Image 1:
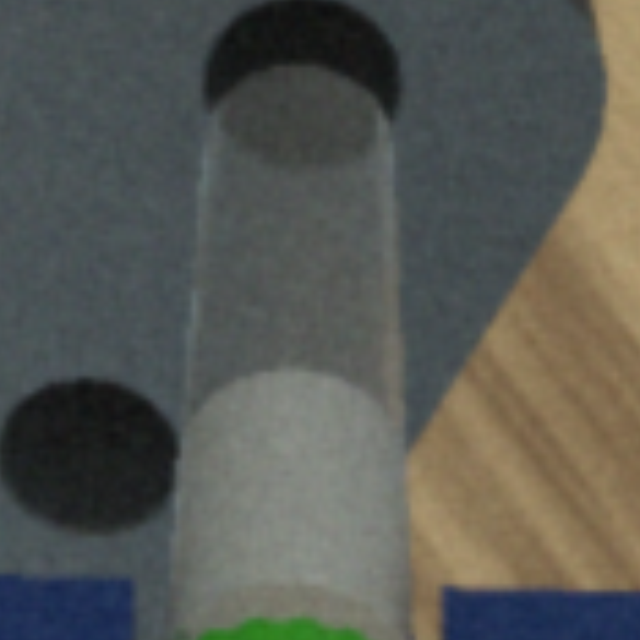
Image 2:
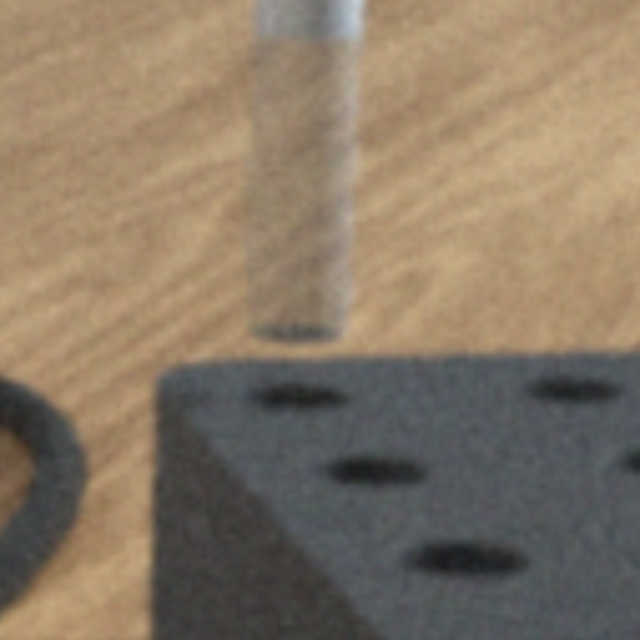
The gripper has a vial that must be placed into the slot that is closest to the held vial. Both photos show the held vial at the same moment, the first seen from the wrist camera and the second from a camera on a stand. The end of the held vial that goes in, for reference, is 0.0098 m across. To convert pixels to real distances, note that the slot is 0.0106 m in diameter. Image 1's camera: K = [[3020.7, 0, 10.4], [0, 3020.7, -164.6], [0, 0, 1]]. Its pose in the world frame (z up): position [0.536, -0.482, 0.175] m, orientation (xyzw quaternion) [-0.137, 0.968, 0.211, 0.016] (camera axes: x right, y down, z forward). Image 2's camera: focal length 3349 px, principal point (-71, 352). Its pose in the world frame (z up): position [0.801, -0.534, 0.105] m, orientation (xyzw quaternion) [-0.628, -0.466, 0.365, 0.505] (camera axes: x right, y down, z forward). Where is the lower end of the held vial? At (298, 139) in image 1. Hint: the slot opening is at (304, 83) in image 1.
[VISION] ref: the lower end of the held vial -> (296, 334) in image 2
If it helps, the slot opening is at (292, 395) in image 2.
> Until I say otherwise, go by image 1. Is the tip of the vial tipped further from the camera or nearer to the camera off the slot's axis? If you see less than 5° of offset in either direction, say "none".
none
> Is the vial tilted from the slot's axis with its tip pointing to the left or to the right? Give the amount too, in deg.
0°
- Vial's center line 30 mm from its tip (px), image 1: (292, 477)
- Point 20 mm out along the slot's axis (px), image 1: (303, 281)
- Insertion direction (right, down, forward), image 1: [0.09, -0.40, 0.91]
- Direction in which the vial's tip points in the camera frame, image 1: [0.10, -0.40, 0.91]
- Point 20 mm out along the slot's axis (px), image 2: (299, 191)
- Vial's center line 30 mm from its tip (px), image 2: (307, 22)
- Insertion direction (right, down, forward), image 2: [-0.01, 0.97, 0.22]
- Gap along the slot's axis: 6.2 mm
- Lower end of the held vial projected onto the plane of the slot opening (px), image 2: (293, 396)
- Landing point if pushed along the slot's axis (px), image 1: (298, 83)
